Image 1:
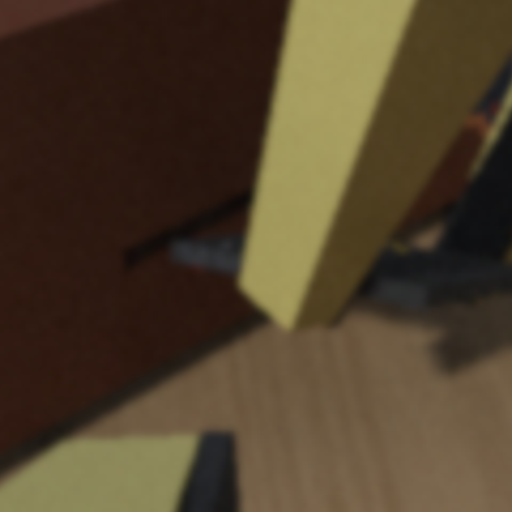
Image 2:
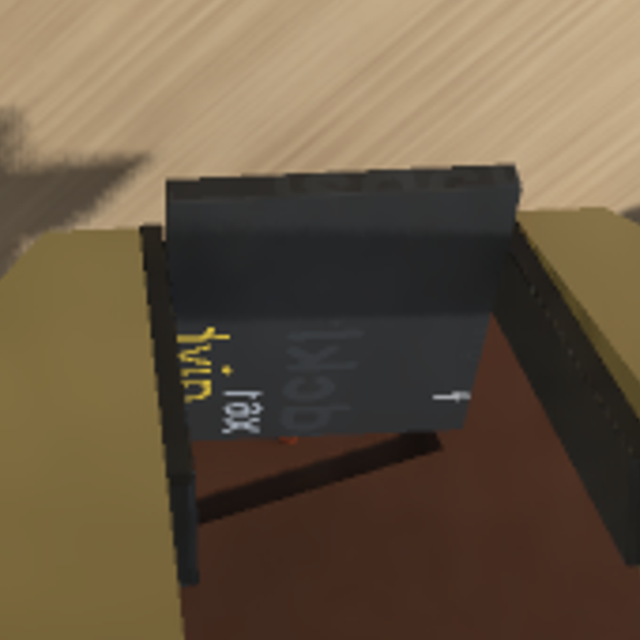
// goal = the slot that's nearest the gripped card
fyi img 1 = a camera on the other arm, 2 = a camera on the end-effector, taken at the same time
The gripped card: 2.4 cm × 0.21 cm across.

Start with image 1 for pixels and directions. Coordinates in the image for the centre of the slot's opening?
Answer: (196, 226)

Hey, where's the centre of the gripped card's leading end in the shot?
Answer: (241, 243)

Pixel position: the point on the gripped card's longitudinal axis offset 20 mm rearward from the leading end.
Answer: (392, 270)

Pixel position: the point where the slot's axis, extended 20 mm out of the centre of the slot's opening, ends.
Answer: (342, 252)

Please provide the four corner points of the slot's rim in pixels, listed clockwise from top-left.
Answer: (122, 251), (262, 183), (264, 203), (124, 273)

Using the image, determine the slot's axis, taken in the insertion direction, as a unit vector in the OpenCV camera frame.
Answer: [-0.85, -0.07, 0.52]

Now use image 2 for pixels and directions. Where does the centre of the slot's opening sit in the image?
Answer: (305, 476)

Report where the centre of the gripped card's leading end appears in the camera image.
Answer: (312, 425)

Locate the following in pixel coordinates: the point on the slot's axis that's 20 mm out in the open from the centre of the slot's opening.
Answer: (321, 346)

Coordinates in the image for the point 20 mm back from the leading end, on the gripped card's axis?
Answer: (330, 284)

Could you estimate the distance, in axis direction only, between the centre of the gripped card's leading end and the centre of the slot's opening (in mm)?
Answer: 6.8

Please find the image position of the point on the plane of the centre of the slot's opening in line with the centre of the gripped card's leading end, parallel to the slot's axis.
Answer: (307, 466)

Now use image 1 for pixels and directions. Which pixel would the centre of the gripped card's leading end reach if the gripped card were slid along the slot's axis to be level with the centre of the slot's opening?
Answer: (193, 234)

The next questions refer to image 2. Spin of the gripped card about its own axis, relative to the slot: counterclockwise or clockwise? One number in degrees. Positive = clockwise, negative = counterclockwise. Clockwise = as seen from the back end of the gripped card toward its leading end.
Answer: 14.9

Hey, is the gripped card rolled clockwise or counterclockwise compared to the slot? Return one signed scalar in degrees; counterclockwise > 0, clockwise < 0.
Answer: -14.9

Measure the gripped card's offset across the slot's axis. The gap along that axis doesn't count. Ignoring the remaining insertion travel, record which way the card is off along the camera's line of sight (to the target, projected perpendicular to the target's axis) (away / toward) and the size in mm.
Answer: Away, 0.9 mm

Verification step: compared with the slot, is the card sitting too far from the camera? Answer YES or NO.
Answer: YES

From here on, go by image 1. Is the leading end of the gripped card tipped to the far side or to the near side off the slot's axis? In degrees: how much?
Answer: 0.0°

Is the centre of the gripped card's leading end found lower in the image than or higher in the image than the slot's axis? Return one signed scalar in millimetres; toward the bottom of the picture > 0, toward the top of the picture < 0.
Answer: 0.9
